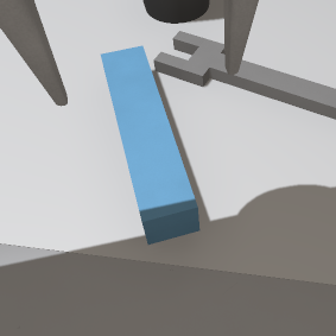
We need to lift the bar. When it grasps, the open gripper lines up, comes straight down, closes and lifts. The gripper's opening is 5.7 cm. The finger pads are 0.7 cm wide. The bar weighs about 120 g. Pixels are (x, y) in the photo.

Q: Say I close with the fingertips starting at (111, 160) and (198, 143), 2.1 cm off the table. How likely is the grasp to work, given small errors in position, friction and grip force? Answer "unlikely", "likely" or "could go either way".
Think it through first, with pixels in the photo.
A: Way in: clear.
The fingers overlap it by 0.6 cm from their tips.
Width at the pads: 3.2 cm
Once gripped, the pads press on it about 5° from head-on.
Weight: about 120 g
Center of mass: (145, 133), 2.5 cm horizontally from the middle of where it's gripped
The pads can hold that.
Answer: likely
